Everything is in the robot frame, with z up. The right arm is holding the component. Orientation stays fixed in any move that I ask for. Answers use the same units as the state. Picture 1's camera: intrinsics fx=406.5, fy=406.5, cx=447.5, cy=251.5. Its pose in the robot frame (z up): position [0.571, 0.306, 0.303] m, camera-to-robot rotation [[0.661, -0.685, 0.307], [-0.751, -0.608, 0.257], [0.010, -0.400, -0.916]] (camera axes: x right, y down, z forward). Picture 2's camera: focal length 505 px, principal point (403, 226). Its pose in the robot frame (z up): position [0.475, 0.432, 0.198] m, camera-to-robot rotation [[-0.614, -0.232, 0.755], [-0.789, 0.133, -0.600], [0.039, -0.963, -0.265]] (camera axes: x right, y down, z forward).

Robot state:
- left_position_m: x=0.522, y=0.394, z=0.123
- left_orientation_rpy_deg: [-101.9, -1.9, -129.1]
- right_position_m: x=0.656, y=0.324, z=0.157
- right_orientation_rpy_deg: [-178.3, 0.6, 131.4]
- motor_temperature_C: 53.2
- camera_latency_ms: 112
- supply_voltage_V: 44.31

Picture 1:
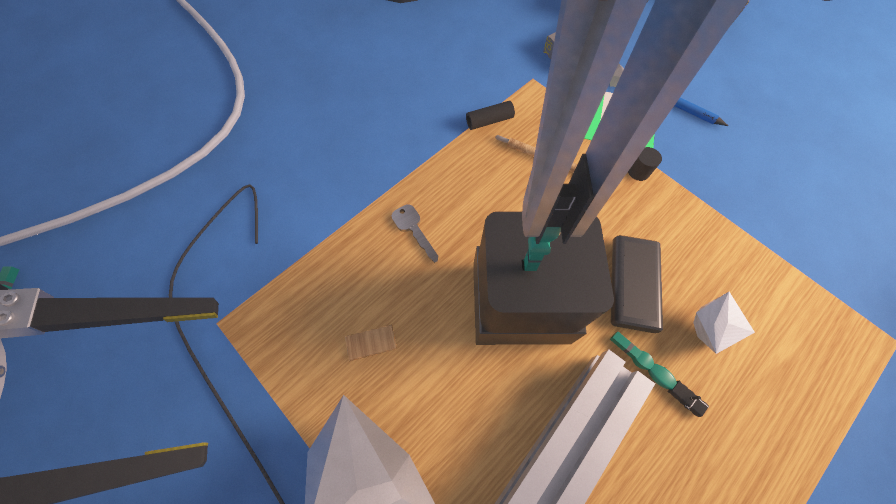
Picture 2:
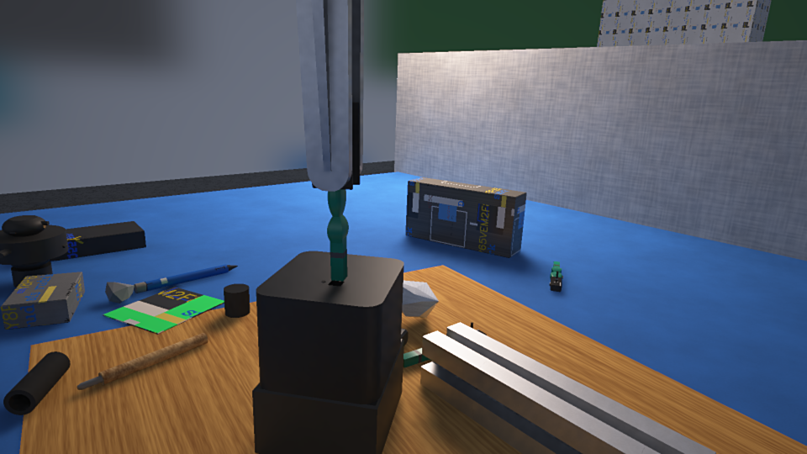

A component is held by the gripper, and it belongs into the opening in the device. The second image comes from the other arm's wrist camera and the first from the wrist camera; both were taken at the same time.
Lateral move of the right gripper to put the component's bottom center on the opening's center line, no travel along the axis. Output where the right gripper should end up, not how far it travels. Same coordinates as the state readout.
x=0.657, y=0.325, z=0.157

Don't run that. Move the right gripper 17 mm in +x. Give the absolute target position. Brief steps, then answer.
Now at x=0.656, y=0.324, z=0.157
Move by x=0.017, y=0.000, z=0.000
x: 0.656 + 0.017 = 0.673
y: 0.324 + 0.000 = 0.324
z: 0.157 + 0.000 = 0.157
So: x=0.673, y=0.324, z=0.157
